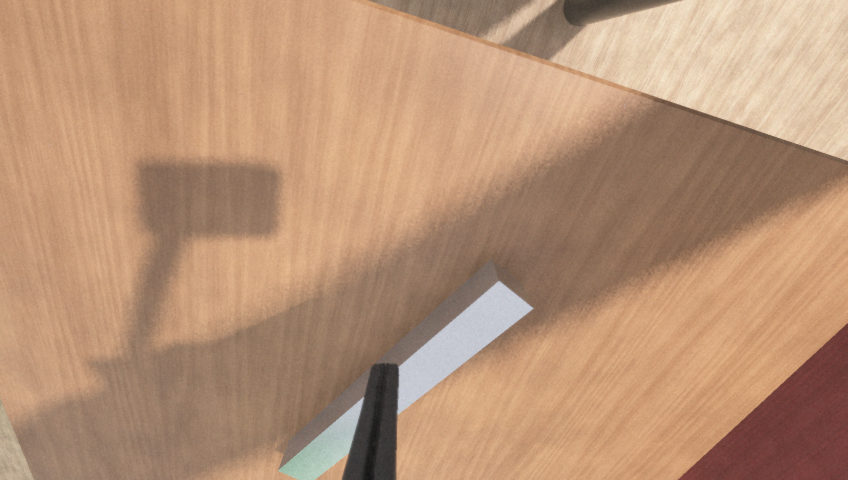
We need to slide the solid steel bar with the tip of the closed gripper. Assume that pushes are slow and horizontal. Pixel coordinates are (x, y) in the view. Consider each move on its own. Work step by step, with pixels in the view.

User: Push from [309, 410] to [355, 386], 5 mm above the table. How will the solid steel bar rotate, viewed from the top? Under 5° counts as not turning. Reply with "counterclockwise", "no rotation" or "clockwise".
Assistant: Center of mass: [387, 387]
Looking along the push, its line passes 8 mm left of the center of mass.
The fingertip meets that side 77° from head-on, so it slides along it, and the force ends up near the center of mass.
Answer: no rotation

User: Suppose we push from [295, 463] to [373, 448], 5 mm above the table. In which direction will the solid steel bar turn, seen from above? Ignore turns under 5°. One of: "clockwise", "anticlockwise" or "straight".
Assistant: Center of mass: [387, 387]
Looking along the push, its line passes 69 mm right of the center of mass.
Pushing on the right turns it counterclockwise.
Answer: anticlockwise
